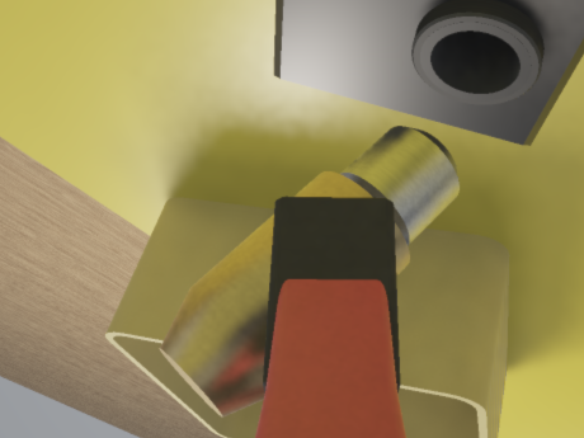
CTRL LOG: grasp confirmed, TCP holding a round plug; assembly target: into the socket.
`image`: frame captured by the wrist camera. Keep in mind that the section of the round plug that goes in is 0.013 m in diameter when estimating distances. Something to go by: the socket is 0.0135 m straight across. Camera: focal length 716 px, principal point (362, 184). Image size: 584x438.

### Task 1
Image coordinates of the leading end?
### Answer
(431, 155)

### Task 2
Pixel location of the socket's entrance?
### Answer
(474, 63)

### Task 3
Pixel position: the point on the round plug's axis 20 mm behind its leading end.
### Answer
(329, 251)

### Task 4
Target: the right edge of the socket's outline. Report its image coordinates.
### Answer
(519, 72)

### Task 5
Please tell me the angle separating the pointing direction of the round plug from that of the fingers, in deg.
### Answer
43

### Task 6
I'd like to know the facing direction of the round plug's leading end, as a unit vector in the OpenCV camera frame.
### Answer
[0.68, -0.62, 0.39]

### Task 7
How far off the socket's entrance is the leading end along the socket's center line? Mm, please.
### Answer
18.1 mm

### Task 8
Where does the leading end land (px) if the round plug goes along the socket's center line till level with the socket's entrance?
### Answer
(453, 60)

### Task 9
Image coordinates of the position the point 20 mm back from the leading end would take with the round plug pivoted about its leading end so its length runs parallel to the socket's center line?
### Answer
(400, 285)

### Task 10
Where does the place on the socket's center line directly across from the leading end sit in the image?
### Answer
(454, 159)

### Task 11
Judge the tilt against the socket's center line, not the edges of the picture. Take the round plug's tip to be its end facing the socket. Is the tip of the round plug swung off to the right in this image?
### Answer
Yes.

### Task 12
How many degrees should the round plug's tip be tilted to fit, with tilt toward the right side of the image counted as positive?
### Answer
-29°

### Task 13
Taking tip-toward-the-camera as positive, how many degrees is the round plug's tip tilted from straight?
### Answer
2 degrees

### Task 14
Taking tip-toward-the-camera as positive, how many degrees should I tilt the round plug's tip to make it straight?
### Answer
-2 degrees

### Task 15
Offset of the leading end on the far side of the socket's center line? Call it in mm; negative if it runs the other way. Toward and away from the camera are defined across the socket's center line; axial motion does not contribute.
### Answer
0.2

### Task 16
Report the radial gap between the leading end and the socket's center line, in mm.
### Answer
3.3
